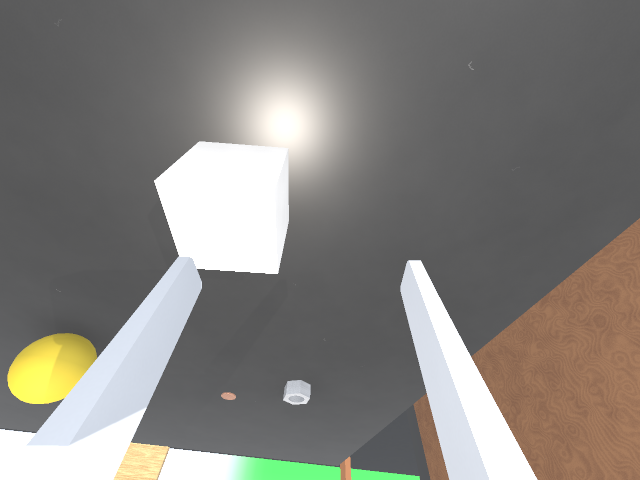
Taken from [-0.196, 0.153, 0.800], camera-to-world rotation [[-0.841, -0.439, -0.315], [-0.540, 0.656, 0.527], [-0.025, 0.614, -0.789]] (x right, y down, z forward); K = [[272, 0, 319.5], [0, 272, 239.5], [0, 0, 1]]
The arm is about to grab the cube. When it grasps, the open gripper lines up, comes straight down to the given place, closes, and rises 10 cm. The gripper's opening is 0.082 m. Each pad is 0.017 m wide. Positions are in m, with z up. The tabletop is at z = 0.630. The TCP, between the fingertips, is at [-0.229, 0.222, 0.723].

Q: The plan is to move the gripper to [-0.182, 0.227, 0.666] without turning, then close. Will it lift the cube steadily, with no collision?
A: Yes
